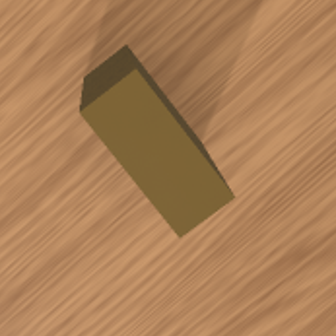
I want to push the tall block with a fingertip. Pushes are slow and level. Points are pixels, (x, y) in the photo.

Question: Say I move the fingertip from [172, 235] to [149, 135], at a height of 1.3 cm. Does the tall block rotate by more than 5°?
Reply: No
